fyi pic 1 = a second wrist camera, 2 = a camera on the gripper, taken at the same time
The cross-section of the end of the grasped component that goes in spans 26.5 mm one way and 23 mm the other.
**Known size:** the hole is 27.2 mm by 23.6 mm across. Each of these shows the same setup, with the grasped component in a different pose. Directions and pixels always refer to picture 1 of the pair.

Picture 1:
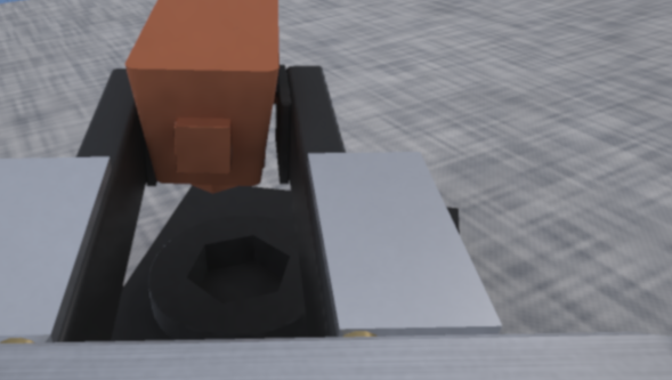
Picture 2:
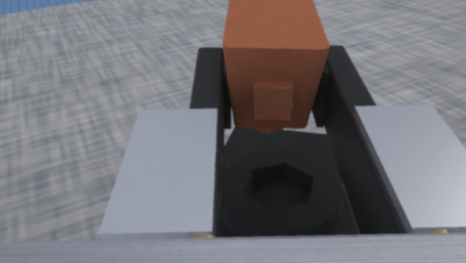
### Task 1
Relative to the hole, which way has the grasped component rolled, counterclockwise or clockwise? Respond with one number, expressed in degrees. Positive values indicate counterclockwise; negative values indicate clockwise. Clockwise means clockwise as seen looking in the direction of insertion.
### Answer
14
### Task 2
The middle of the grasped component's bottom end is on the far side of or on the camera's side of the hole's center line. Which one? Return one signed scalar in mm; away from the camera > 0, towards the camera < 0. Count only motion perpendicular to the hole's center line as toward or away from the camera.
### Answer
1.3
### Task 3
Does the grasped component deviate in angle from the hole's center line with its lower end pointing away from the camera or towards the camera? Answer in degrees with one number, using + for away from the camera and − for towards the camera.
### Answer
4
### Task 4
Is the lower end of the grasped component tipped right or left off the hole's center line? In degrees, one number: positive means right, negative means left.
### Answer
-3
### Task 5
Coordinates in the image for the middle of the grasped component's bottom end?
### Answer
(216, 168)
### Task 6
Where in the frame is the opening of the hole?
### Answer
(239, 266)
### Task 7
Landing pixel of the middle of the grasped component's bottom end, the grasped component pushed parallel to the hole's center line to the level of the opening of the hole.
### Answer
(225, 264)

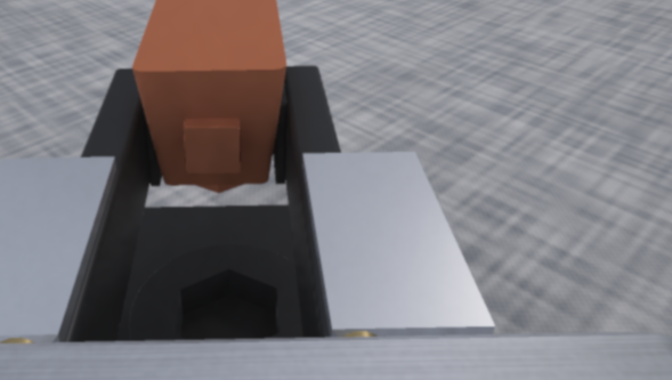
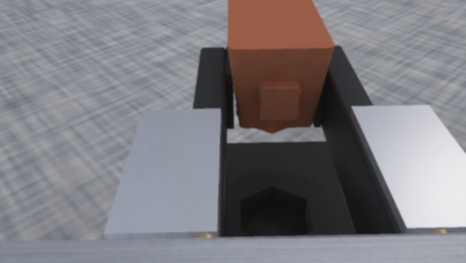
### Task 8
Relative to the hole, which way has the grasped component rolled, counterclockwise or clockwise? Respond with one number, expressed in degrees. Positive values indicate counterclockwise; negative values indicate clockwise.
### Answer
0
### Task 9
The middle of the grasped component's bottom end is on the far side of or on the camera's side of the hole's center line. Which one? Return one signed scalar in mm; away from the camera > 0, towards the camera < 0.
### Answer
17.3
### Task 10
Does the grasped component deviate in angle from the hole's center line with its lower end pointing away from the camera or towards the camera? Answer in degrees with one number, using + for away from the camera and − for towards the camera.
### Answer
0
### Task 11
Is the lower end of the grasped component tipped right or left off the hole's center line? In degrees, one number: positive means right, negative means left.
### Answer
0
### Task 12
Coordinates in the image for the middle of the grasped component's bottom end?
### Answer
(220, 168)
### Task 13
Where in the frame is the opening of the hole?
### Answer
(227, 310)
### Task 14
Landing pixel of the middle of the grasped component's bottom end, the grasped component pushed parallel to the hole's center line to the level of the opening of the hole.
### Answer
(223, 258)

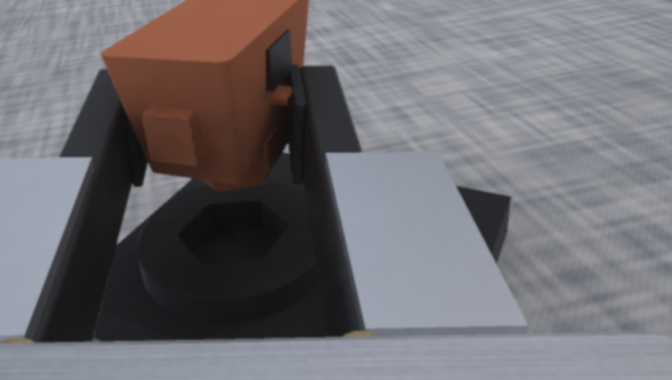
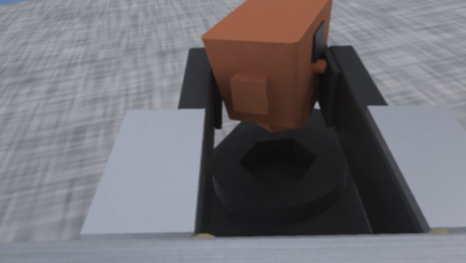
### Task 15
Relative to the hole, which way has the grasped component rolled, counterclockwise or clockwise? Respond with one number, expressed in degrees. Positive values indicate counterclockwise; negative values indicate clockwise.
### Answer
8
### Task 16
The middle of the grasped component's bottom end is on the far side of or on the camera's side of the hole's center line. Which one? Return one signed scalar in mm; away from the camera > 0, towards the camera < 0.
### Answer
3.3
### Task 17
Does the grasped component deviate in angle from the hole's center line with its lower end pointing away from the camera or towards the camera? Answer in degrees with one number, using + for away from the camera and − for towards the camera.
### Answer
0
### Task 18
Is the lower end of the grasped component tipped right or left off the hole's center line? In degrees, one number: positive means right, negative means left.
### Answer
0
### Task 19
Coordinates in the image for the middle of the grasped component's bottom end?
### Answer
(235, 169)
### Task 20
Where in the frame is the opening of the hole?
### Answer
(232, 230)
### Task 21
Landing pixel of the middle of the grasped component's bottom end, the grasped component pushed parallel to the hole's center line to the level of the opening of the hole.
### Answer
(242, 220)
